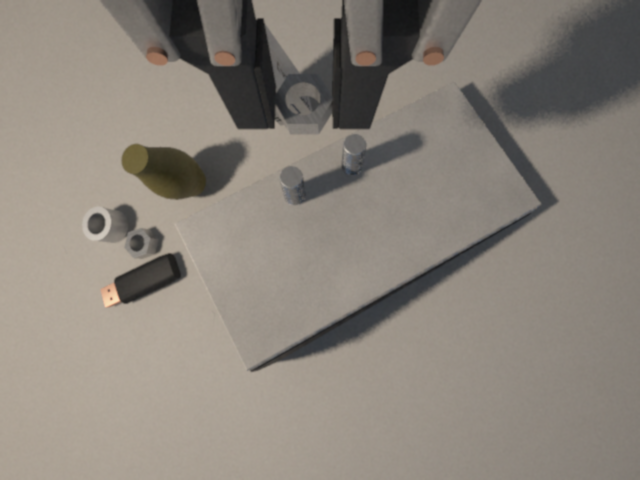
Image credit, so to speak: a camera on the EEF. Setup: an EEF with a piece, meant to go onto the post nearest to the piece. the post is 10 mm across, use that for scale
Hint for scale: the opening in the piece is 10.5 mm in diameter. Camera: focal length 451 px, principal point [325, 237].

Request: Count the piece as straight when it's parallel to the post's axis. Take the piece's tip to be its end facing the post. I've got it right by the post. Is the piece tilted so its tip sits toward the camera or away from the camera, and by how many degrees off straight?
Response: Tip away from the camera, 5°
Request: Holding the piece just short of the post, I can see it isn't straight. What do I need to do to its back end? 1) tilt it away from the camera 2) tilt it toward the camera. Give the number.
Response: 1
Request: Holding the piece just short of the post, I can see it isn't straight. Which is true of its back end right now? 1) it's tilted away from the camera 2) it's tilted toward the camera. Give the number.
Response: 2
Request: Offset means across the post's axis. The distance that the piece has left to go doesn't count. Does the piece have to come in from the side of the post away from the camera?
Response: Yes
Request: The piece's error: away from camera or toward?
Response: Away from the camera.
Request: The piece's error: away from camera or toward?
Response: Away from the camera.
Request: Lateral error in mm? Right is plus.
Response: 8 mm
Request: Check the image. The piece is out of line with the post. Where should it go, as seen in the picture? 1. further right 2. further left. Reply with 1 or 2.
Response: 2
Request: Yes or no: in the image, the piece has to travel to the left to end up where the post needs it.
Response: Yes
